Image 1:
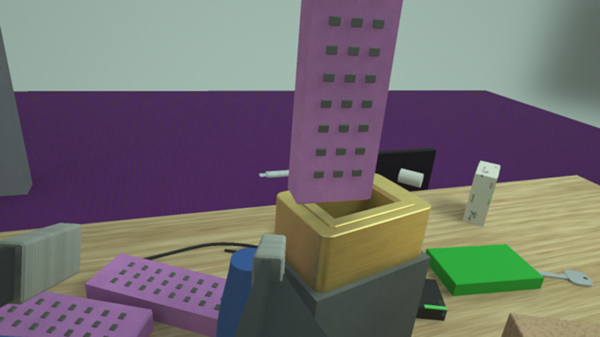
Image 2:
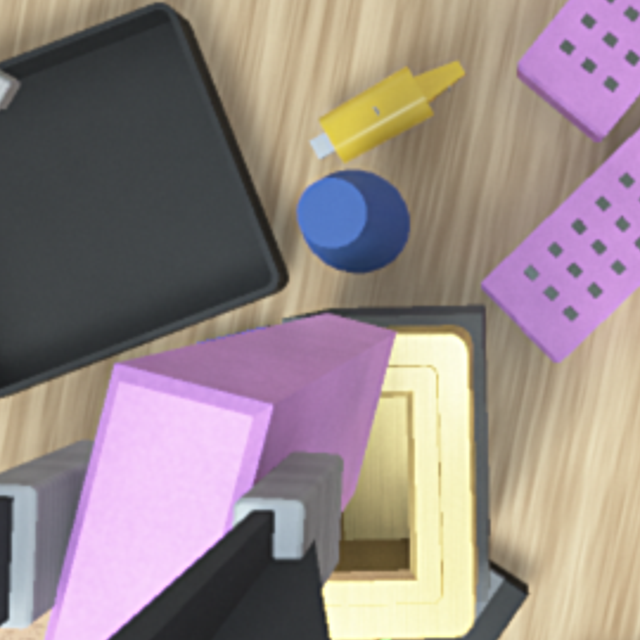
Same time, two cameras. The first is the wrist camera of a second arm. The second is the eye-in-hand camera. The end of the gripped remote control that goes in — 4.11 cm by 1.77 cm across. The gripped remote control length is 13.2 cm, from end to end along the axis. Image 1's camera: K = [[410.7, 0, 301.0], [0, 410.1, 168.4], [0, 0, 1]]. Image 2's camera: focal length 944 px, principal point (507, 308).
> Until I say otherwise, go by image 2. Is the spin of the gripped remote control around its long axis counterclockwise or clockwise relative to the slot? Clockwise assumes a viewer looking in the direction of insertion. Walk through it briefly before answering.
Across its tip, its midline runs from (313, 394) to (370, 409)
Matched to the slot, that would run from (312, 402) to (371, 401)
So it's rolled about 16° clockwise
Answer: clockwise
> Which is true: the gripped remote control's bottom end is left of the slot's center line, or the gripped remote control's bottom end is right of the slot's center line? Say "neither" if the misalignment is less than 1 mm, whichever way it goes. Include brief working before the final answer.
Tip at (341, 402), slot at (364, 486)
Gap along the axis ≈ 9.2 mm
Pushed straight in, it lands at (347, 397)
Its miss has a component of 16.7 px left
Scale that way ≈ 3.89 px/mm
Offset = 16.7 / 3.89 = 4.3 mm
Answer: left
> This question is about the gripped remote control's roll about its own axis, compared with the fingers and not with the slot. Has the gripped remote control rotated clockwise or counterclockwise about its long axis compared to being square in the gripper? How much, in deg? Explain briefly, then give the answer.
Across its tip, its midline runs from (313, 394) to (370, 409)
Square in the fingers, that would run from (312, 400) to (371, 403)
So it's rolled about 12° clockwise
Answer: clockwise, 12°
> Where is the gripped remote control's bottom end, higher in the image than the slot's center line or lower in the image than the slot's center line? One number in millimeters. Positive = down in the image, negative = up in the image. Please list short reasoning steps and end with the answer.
Tip at (341, 402), slot at (364, 486)
Gap along the axis ≈ 9.2 mm
Pushed straight in, it lands at (347, 397)
Its miss has a component of 89.5 px up in the image
Scale that way ≈ 3.86 px/mm
Offset = 89.5 / 3.86 = 23.2 mm
Answer: -23.2
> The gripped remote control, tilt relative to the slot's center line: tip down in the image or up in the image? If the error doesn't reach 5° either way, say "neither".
neither
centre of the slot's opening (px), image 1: (355, 199)
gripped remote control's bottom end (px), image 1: (328, 195)
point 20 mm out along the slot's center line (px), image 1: (359, 167)
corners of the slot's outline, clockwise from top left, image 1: (312, 198), (372, 184), (396, 199), (335, 216)
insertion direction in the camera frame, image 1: [-0.08, 0.91, 0.40]
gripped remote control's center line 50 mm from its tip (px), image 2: (299, 437)
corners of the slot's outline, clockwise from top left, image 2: (319, 400), (405, 398), (409, 572), (324, 574)
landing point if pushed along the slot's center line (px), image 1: (326, 210)
